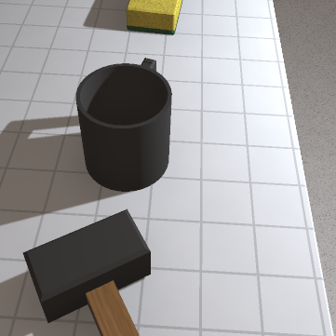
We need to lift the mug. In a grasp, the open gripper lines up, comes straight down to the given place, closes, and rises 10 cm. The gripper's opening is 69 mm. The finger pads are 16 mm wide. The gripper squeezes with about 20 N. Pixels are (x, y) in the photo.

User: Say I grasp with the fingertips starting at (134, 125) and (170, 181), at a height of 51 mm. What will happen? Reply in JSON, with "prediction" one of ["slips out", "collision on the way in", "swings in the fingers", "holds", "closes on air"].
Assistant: {"prediction": "holds"}
